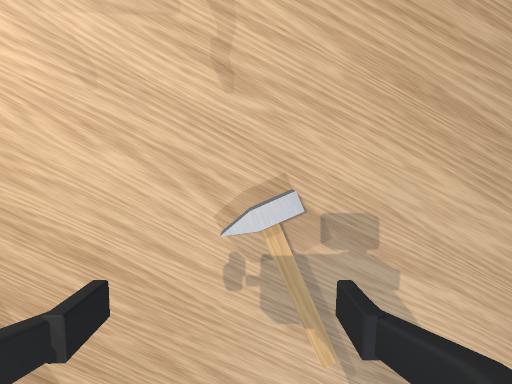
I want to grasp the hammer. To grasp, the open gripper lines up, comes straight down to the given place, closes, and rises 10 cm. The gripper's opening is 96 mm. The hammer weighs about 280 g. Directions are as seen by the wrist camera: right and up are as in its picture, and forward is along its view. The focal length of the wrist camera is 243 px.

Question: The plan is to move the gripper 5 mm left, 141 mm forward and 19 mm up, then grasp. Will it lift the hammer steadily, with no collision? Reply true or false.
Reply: false

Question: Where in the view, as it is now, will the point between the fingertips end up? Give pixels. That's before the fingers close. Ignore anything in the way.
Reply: [237, 218]
